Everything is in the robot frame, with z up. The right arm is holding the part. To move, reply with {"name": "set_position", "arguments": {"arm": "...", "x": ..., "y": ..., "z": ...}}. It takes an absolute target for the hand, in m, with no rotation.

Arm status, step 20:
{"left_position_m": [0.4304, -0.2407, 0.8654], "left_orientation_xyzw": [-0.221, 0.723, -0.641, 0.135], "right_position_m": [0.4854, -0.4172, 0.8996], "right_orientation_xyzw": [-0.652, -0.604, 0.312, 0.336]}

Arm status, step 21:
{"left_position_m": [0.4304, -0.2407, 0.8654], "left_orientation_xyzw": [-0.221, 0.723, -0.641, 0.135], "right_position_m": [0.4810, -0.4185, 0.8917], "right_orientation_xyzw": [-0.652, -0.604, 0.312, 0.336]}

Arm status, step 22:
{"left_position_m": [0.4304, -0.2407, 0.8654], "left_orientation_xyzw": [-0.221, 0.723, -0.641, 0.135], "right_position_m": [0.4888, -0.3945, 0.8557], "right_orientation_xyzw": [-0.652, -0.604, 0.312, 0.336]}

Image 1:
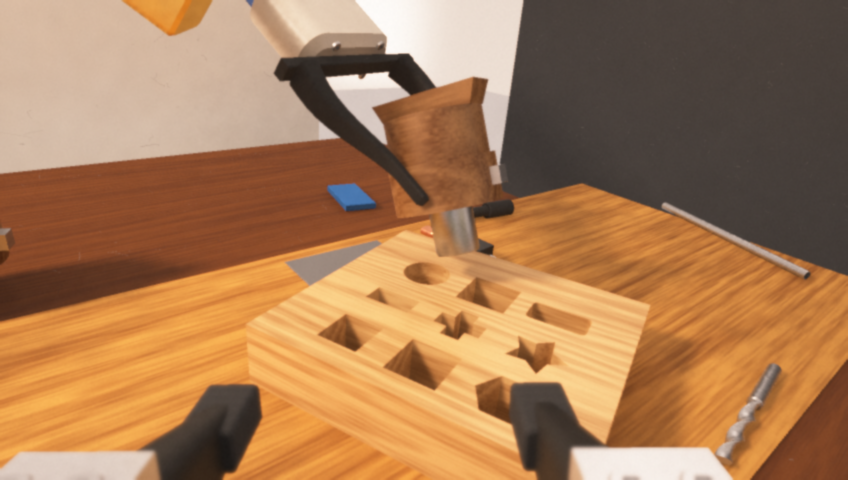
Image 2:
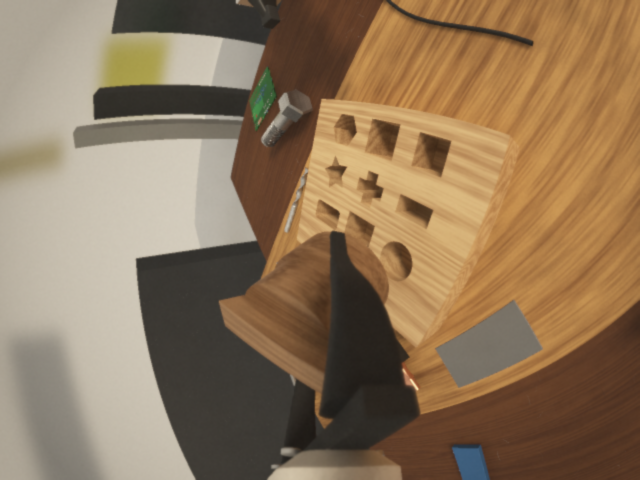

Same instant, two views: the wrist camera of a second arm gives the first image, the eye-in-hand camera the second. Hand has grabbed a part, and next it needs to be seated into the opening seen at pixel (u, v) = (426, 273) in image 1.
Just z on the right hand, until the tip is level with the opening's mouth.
{"name": "set_position", "arguments": {"arm": "right", "x": 0.4888, "y": -0.3945, "z": 0.8400}}
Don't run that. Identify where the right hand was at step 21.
[0.4810, -0.4185, 0.8917]
